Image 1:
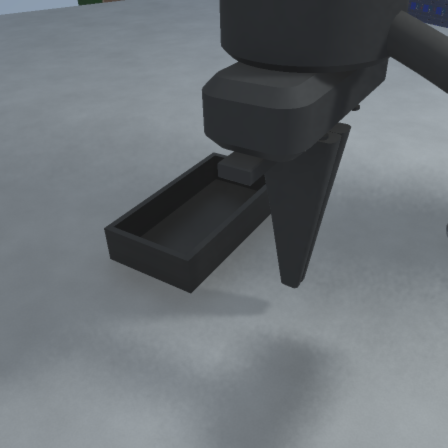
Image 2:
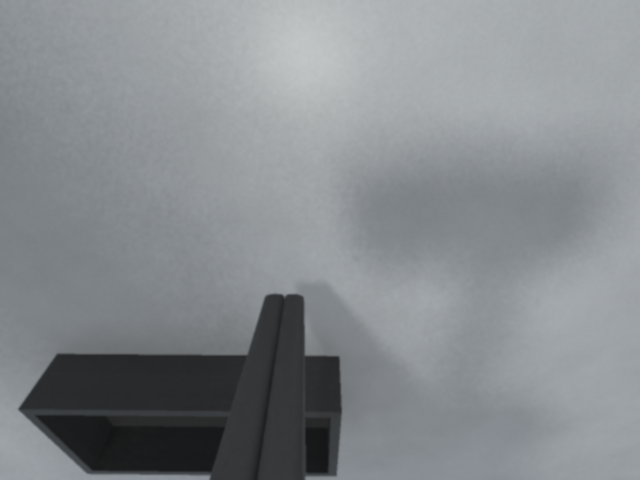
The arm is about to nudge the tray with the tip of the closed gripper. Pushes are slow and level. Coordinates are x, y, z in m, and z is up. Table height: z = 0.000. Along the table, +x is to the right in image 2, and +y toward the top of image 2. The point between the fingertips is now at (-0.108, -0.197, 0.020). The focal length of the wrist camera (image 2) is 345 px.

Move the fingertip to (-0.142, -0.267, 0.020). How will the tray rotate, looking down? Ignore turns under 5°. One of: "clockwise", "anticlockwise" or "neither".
neither
